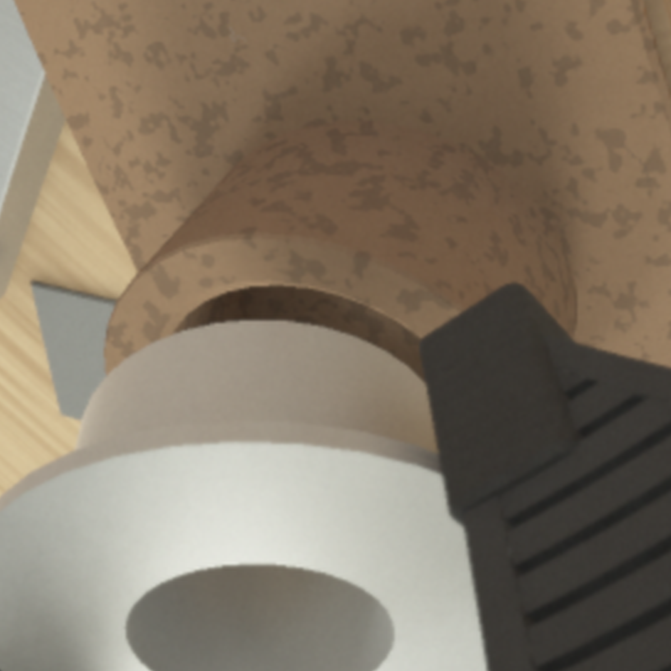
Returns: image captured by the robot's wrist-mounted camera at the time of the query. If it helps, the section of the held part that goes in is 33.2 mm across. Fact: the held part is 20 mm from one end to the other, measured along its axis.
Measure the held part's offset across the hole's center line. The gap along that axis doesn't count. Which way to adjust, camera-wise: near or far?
Far.
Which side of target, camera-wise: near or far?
Near.
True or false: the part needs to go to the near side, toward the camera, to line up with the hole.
False
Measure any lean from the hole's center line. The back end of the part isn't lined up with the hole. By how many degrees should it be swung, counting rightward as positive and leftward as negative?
-19°
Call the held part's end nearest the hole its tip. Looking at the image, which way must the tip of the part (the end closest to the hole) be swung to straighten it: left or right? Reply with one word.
right
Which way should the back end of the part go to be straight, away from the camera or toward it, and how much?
Away from the camera, 8 degrees.
